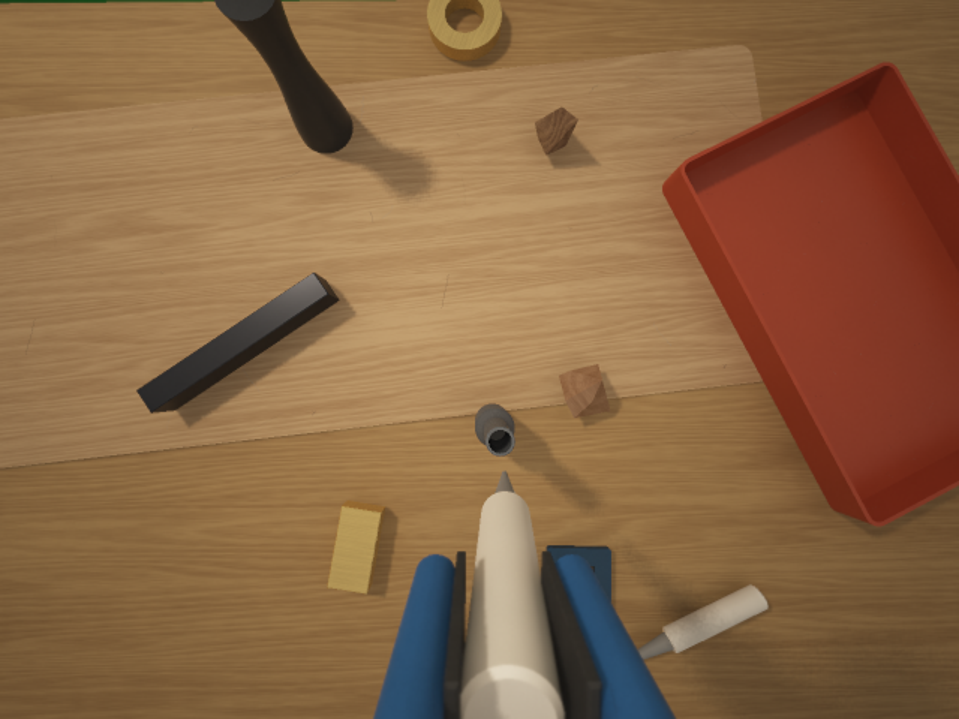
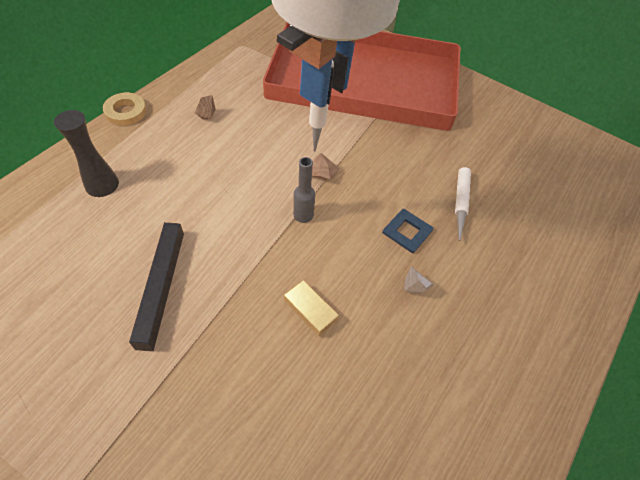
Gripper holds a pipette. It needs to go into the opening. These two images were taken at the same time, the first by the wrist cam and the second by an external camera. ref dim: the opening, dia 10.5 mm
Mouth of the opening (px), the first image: (500, 441)
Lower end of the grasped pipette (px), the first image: (504, 473)
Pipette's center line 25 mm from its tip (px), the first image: (505, 497)
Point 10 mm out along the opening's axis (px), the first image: (501, 445)
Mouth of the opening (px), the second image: (306, 161)
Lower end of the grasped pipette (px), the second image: (314, 150)
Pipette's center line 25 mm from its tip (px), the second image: (316, 132)
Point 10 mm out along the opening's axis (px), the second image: (306, 154)
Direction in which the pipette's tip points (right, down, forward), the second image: [-0.08, 0.46, 0.88]
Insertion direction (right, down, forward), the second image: [-0.06, 0.55, 0.83]
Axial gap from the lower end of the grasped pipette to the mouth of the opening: 20.6 mm
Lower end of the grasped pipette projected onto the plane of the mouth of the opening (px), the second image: (313, 166)
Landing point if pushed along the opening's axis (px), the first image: (501, 462)
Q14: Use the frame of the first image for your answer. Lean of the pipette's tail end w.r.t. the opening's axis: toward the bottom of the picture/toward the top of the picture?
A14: Down
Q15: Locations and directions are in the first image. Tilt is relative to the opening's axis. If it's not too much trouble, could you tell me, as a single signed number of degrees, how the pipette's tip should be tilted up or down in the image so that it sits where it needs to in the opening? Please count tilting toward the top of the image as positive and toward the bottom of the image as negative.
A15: -5°
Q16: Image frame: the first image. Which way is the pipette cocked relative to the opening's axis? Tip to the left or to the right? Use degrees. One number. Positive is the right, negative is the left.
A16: 4
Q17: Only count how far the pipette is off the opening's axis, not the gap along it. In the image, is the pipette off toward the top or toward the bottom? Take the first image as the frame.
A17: Bottom
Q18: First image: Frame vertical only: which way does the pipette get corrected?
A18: Toward the top
